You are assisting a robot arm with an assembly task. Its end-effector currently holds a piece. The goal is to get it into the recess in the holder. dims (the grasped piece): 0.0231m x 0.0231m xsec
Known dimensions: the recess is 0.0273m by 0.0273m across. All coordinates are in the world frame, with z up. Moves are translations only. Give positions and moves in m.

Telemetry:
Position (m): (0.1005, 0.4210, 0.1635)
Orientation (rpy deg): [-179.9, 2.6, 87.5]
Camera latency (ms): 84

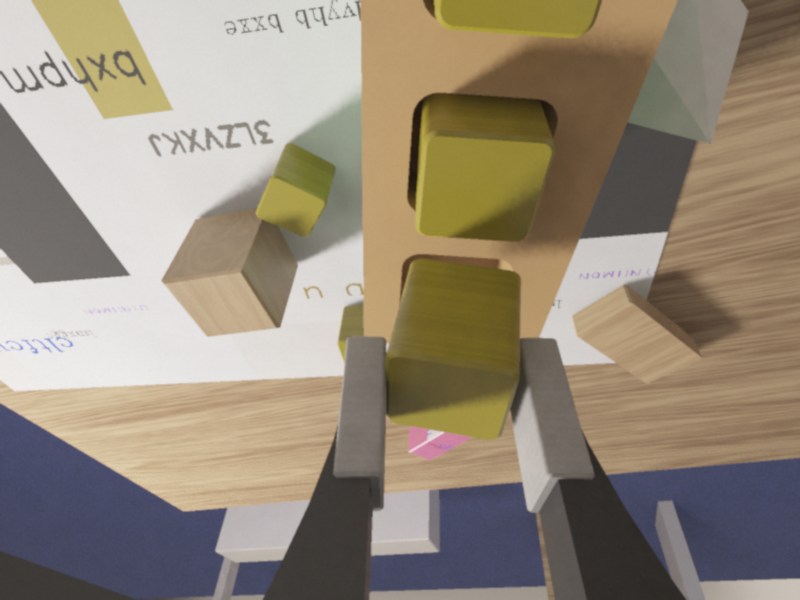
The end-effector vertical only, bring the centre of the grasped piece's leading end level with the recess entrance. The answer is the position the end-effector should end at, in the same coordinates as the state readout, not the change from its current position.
(0.1005, 0.4210, 0.1498)
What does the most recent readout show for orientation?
[-179.9, 2.6, 87.5]
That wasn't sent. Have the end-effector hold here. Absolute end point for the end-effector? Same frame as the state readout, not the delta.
(0.1005, 0.4210, 0.1635)
